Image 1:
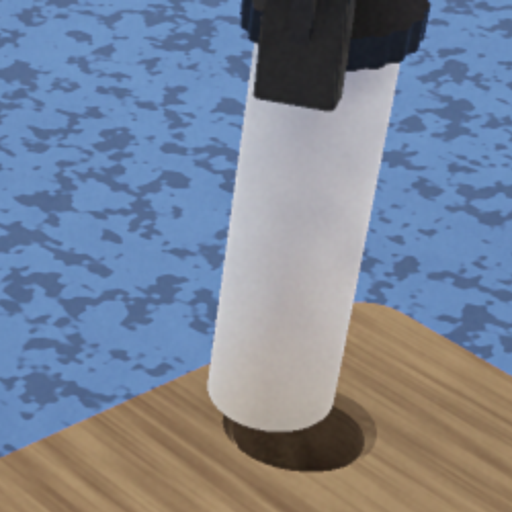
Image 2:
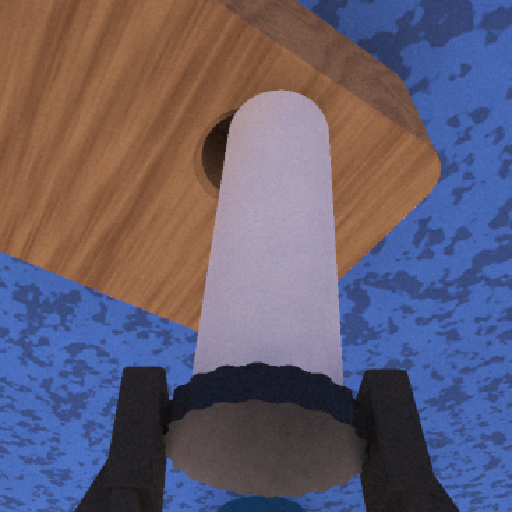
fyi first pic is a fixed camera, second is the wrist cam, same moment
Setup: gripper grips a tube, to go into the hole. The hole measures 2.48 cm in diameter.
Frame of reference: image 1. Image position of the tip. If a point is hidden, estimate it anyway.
(269, 394)

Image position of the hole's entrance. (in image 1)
(299, 426)

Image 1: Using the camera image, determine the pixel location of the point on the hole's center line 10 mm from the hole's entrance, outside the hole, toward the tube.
(305, 382)

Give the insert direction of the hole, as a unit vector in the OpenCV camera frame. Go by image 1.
[0.00, 0.79, 0.61]

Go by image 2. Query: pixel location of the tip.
(278, 137)

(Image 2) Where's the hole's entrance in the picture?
(250, 162)

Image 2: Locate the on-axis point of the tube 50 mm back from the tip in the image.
(271, 285)

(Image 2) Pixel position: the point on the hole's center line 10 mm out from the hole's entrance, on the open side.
(250, 185)

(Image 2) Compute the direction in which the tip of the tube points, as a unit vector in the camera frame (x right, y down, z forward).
[0.09, -0.78, 0.61]

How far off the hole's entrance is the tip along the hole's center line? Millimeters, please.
1 mm

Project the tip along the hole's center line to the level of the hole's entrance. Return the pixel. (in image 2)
(277, 134)

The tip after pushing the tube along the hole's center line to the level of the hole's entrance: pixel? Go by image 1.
(269, 399)

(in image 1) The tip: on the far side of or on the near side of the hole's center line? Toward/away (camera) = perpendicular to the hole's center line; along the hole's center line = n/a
Far side

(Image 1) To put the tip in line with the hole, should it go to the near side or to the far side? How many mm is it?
Near side, 8 mm

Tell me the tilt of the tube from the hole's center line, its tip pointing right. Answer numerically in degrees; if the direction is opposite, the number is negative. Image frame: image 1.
-2

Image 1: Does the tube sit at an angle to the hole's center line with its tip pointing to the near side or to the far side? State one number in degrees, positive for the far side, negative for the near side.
+5

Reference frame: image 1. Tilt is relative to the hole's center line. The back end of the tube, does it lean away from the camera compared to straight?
No

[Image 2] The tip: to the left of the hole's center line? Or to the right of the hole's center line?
Right

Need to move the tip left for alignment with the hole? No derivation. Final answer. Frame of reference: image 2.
Yes
